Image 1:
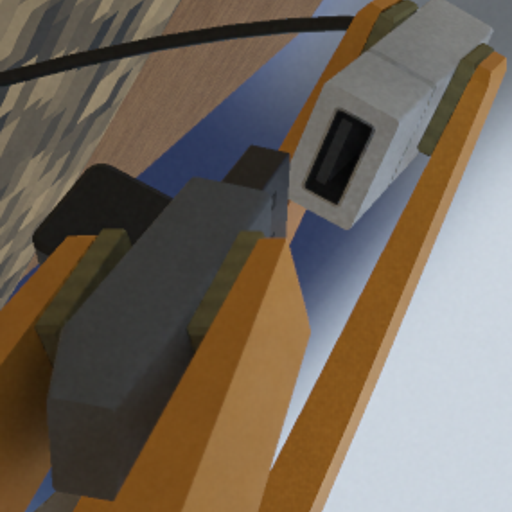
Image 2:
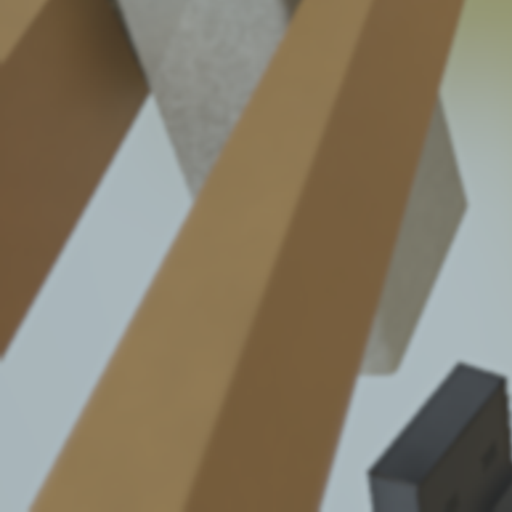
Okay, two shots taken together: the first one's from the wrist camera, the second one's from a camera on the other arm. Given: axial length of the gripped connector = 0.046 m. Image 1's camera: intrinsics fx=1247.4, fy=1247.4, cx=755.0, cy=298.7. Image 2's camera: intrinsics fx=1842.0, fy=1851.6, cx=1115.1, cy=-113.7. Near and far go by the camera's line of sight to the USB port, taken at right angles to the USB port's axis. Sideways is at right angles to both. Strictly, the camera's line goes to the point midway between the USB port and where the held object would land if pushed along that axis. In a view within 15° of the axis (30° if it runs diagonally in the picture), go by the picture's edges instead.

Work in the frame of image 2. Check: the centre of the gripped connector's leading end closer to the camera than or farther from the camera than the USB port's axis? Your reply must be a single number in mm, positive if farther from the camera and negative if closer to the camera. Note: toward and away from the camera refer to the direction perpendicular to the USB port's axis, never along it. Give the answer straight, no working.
-1.7
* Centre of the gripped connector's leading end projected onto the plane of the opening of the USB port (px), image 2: (400, 288)
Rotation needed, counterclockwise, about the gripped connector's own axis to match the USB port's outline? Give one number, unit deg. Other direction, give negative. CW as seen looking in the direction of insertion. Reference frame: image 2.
-16.3
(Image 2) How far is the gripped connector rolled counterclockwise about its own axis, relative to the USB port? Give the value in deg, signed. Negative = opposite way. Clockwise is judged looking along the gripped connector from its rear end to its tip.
16.3
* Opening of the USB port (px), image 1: (337, 158)
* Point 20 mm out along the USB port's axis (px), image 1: (268, 223)
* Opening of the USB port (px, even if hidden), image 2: (366, 283)
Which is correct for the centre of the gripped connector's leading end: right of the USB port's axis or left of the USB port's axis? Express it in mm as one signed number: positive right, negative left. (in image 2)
2.0
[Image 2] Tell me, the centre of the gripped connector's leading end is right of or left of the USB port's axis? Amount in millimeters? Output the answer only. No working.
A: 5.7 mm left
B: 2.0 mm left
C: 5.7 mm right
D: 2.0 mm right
D
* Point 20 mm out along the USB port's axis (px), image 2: (423, 469)
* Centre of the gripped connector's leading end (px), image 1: (268, 194)
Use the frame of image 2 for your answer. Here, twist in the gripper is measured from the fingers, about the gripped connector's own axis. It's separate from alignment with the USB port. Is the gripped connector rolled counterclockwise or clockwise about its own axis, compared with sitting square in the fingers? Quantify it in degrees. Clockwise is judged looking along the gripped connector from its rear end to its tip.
Clockwise, 12.8 degrees
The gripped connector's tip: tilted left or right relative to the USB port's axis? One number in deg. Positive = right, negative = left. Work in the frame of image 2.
6.4
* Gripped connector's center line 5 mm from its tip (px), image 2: (443, 466)
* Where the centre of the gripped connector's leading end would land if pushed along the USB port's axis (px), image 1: (317, 150)
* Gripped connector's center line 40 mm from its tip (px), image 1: (115, 406)
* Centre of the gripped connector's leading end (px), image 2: (438, 421)
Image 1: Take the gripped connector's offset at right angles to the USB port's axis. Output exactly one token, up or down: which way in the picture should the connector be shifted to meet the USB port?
down
